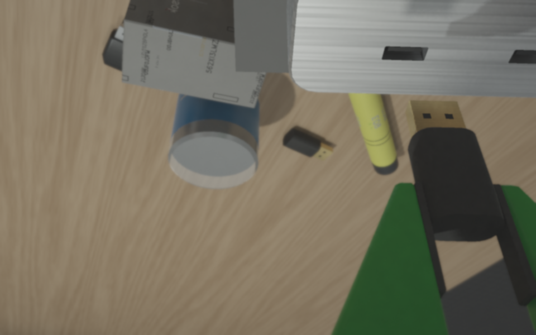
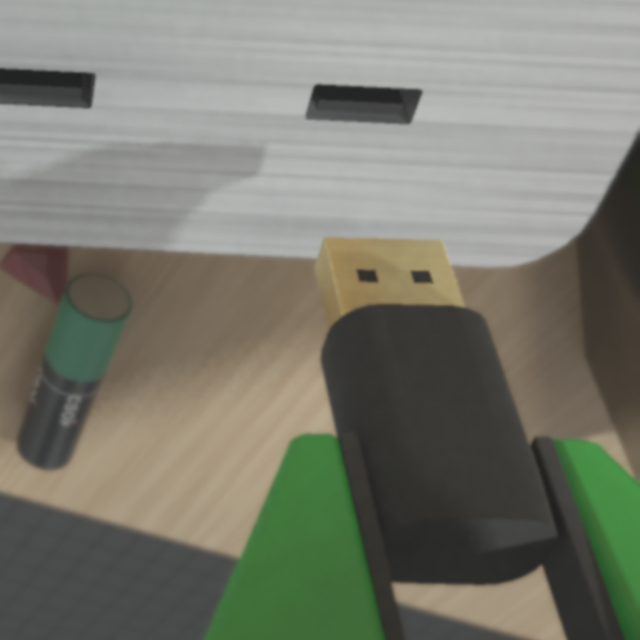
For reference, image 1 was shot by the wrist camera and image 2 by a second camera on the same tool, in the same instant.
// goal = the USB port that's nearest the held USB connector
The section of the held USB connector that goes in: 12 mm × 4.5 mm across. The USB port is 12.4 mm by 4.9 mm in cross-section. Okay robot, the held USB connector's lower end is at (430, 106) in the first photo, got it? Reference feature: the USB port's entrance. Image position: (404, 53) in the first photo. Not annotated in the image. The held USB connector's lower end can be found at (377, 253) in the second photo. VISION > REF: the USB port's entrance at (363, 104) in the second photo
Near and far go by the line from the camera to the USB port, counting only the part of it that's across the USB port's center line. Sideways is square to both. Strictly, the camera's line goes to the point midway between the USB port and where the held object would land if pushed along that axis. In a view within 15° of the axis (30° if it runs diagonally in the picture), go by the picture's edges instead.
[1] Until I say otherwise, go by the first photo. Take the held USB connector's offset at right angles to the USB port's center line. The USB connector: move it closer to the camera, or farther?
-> Farther
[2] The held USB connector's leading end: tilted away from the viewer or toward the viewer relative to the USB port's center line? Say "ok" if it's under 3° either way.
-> ok
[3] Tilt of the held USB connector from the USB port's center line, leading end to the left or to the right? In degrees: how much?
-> 0°
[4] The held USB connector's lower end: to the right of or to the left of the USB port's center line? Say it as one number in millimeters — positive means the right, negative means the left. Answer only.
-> 2.7
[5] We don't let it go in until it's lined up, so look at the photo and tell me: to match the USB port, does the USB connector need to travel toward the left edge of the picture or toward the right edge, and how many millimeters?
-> Toward the left edge, 2.7 mm
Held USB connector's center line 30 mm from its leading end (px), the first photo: (458, 204)
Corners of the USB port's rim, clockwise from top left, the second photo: (313, 83), (424, 88), (411, 125), (303, 119)
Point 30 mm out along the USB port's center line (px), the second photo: (417, 285)
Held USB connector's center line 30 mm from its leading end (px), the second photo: (444, 494)
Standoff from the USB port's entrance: 23.2 mm
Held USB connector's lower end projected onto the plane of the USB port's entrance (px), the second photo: (340, 118)
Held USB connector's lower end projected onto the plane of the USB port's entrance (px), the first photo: (413, 48)
